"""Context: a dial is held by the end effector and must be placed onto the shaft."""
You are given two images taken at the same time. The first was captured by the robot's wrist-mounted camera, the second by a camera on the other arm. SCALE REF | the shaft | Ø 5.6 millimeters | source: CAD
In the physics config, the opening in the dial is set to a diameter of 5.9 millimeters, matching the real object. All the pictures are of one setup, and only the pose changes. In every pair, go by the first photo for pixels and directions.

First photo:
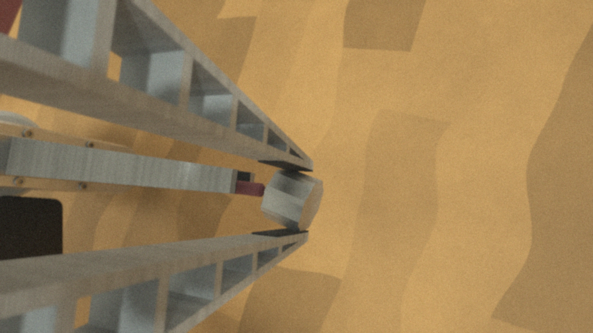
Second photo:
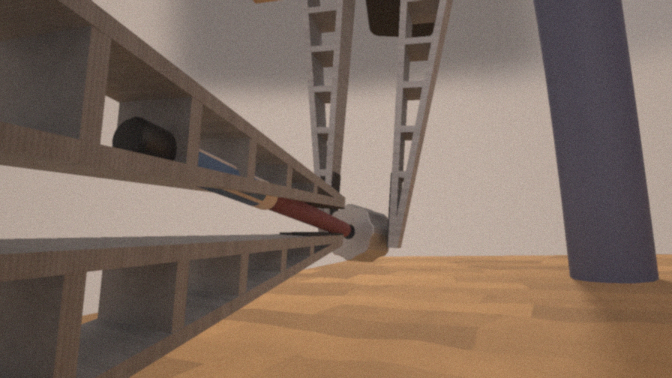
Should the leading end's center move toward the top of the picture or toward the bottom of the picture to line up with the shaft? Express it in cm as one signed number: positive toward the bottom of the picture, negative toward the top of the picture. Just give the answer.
-0.01
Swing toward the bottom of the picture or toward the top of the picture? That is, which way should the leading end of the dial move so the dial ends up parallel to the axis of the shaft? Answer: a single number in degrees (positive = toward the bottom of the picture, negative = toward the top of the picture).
14
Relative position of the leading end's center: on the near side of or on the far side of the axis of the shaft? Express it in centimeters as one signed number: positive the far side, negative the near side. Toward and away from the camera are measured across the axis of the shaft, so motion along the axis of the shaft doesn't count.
0.00

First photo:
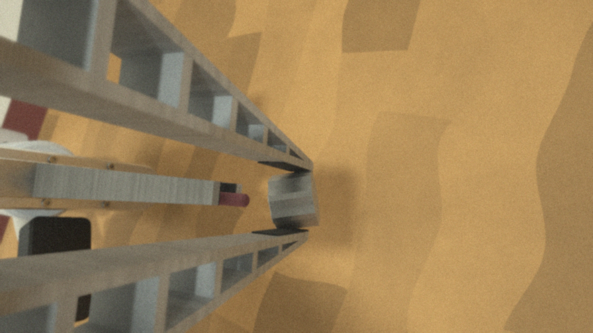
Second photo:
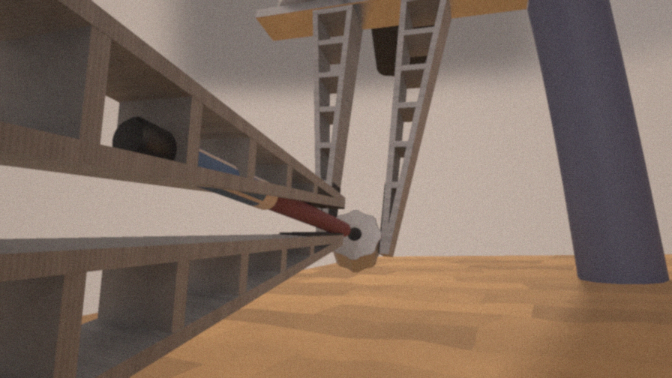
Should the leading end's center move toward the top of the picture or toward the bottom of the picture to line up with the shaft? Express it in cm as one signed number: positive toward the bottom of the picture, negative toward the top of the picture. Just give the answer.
0.00
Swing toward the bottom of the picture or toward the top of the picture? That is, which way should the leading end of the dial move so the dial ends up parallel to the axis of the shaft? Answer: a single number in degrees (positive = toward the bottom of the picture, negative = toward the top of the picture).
-12
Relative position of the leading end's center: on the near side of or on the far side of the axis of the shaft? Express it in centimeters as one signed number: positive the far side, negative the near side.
-0.01

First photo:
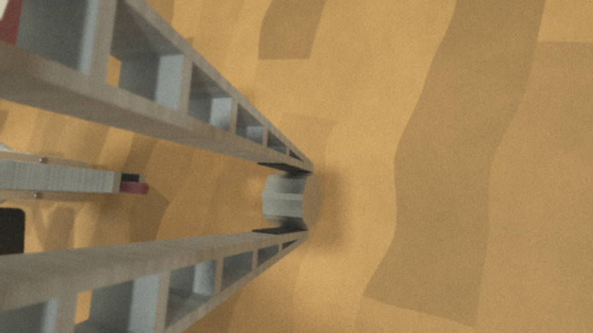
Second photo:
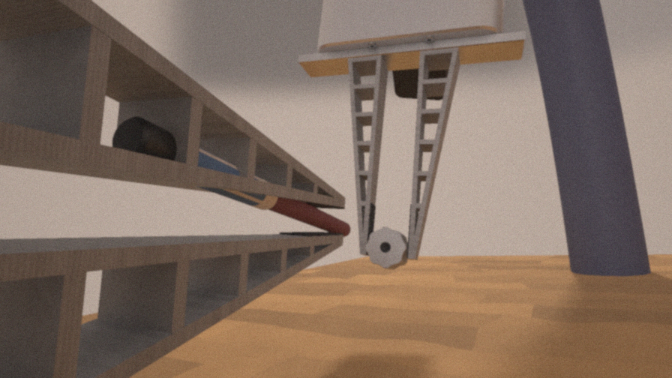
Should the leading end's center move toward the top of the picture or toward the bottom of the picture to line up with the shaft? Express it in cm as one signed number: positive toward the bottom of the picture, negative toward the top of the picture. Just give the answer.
0.00
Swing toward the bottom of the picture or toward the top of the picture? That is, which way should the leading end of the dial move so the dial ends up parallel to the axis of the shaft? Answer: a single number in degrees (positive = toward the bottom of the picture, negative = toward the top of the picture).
0
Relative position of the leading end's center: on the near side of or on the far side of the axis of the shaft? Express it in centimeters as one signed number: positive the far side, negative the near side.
0.00

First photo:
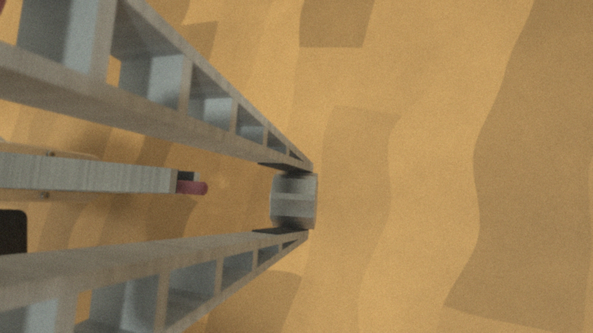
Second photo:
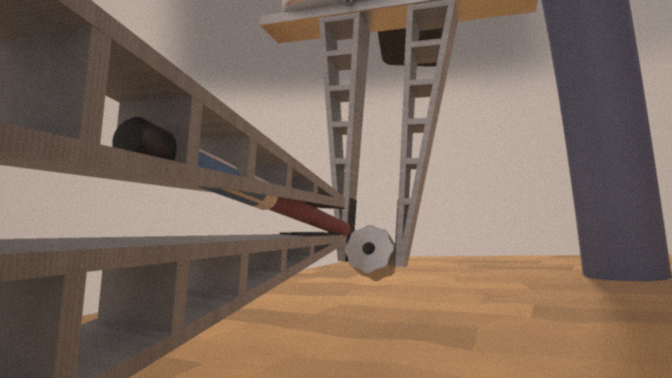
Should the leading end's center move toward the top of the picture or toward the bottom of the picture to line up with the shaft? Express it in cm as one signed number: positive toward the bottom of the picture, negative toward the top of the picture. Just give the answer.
-0.19
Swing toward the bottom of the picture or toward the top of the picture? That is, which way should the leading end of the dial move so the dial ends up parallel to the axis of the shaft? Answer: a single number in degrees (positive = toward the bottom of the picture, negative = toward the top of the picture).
-1
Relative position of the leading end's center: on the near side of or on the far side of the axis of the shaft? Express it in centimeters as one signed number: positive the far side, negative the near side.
0.40

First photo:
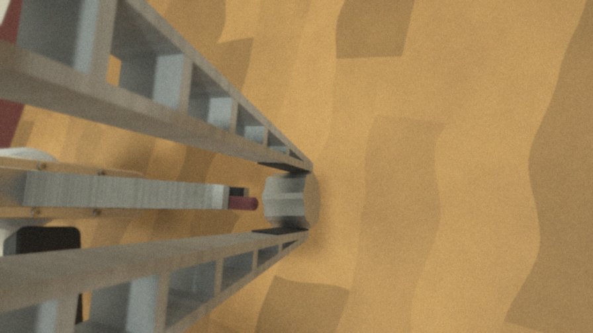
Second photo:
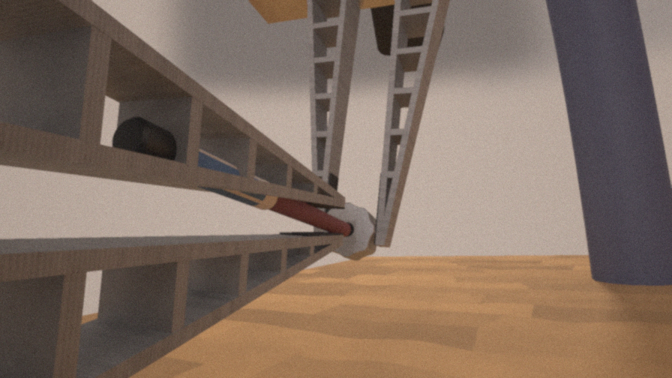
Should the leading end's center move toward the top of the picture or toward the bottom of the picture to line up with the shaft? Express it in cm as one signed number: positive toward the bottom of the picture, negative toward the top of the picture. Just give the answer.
0.19
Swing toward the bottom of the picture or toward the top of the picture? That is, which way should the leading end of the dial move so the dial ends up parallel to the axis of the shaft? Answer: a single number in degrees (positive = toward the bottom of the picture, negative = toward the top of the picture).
-4
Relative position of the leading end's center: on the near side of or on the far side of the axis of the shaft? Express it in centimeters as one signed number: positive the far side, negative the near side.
-0.12

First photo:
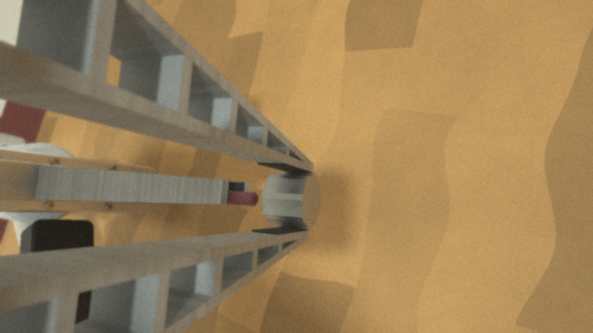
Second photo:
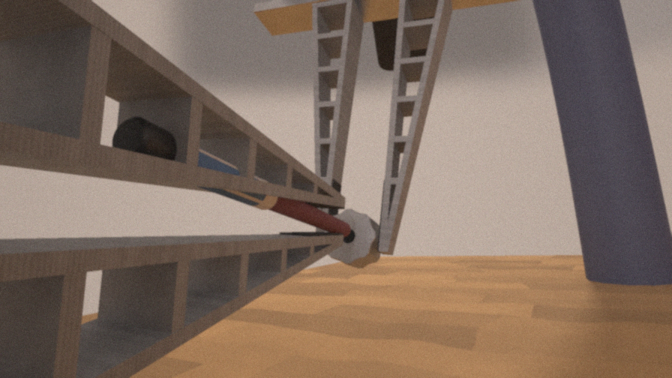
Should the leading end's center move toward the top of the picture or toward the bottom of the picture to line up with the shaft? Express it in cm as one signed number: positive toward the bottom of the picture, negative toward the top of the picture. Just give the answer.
0.08
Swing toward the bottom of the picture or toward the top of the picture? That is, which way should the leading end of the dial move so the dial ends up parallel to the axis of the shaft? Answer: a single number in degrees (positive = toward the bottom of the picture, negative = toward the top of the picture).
1
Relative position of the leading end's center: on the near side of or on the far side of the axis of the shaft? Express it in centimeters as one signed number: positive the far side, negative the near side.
0.14
